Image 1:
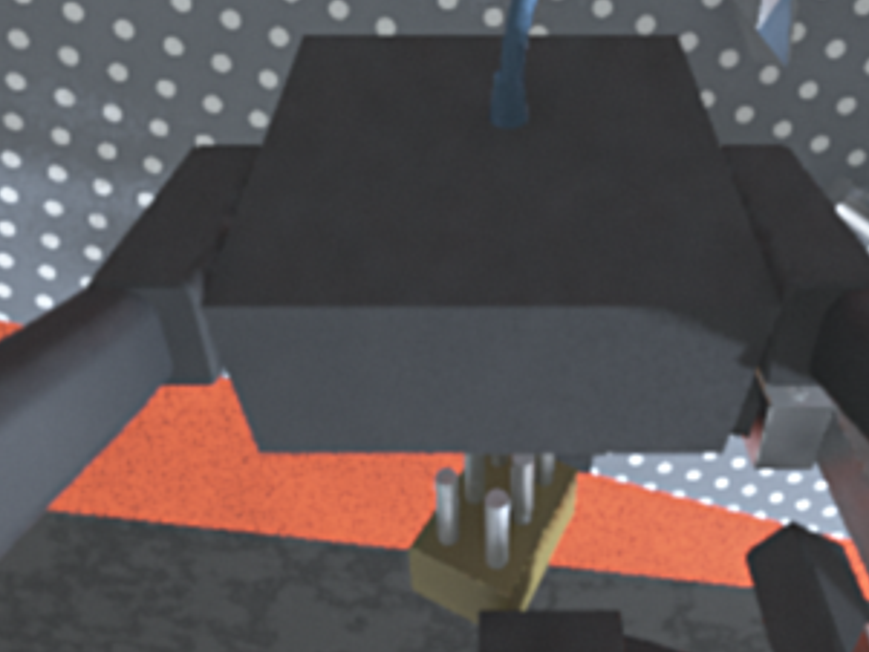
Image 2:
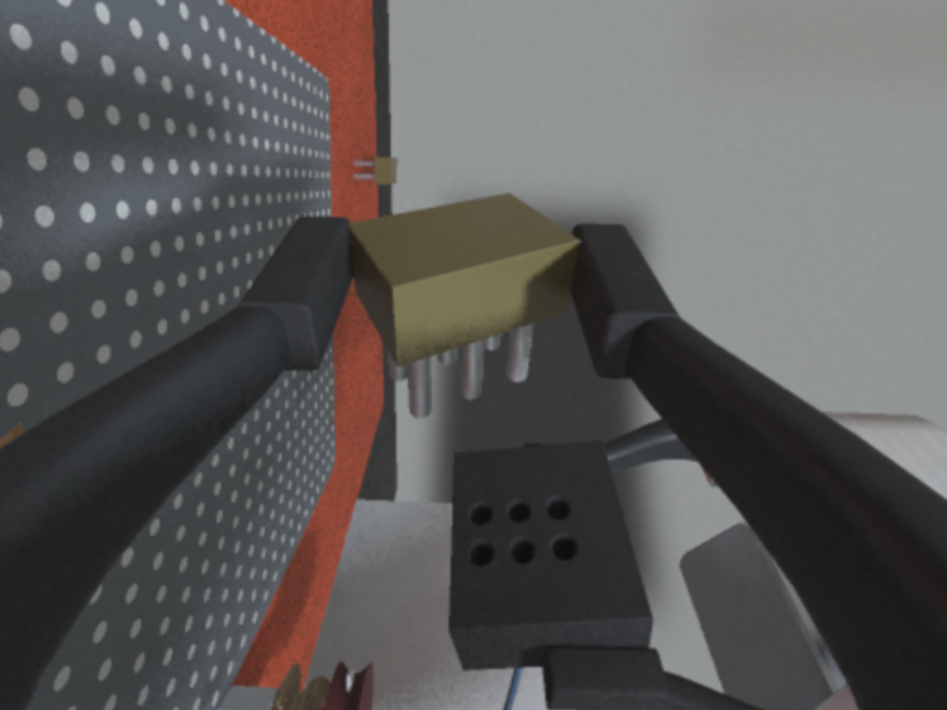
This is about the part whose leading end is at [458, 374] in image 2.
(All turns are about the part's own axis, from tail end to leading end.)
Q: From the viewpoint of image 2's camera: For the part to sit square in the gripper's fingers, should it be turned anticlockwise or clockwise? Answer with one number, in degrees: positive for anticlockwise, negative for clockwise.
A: -28
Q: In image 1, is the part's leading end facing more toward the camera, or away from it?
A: Toward
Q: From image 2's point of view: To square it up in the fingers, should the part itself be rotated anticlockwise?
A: No
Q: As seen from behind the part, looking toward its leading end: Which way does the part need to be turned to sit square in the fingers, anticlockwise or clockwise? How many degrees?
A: 28 deg clockwise
